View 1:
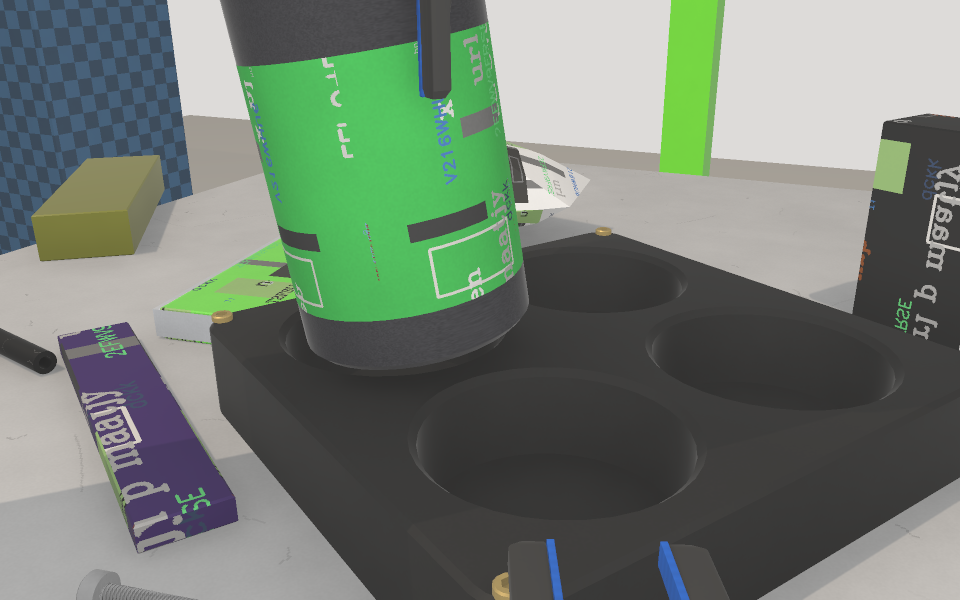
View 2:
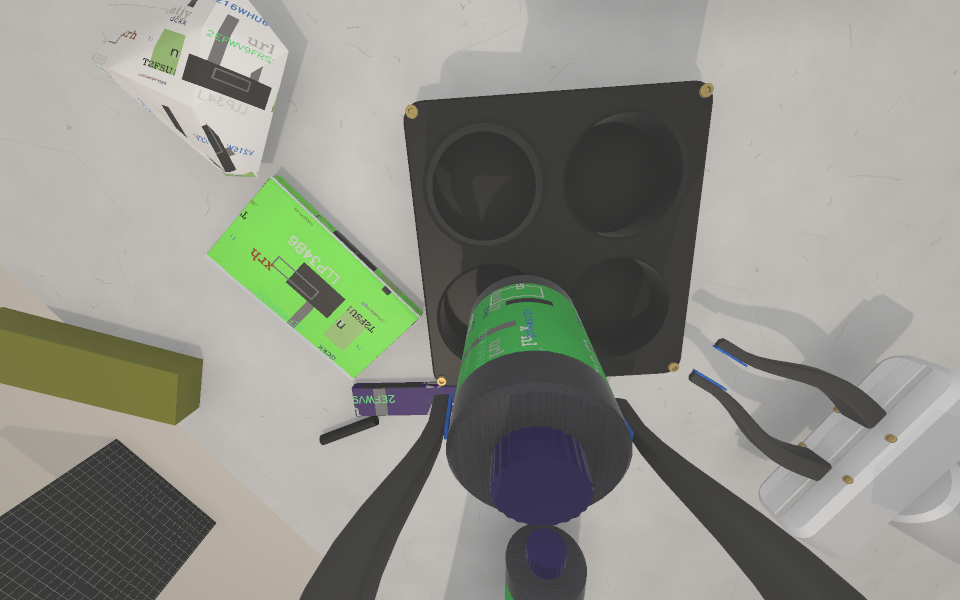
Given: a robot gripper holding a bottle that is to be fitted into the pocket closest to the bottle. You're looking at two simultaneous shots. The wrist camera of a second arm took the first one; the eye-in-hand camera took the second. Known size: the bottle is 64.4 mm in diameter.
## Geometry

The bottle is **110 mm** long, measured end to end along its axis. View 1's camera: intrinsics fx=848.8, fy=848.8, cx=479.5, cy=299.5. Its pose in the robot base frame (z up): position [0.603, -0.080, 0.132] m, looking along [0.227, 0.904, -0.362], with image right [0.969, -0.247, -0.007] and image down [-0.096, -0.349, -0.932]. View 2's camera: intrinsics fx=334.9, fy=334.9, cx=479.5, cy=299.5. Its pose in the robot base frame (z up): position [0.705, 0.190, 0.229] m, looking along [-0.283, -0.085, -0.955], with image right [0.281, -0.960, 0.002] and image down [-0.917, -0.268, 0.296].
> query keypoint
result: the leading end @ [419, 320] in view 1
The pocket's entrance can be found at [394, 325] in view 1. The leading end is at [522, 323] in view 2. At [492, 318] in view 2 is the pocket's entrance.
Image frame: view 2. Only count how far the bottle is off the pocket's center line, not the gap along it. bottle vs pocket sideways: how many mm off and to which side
18 mm, right
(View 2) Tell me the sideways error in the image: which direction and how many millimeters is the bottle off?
Right, 18 mm
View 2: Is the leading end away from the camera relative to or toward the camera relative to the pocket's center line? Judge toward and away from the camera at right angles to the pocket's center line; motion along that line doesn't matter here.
Away
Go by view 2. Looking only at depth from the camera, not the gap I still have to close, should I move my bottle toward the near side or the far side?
Toward the near side.
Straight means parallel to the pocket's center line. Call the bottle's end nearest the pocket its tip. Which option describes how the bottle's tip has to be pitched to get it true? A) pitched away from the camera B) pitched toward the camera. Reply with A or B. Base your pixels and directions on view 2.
A
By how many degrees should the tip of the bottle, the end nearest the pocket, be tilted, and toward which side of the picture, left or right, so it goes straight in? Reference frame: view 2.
5° to the left
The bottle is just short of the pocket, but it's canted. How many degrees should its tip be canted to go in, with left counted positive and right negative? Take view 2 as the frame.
+5°
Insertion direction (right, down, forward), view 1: [0.01, 0.93, 0.36]
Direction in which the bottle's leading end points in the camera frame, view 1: [0.16, 0.92, 0.37]
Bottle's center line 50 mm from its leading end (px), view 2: [528, 374]
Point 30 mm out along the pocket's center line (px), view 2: [494, 337]
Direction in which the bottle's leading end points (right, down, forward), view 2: [0.06, -0.42, 0.91]
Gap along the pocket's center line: 8 mm
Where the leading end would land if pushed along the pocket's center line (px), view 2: [520, 318]
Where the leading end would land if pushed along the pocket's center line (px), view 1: [420, 346]
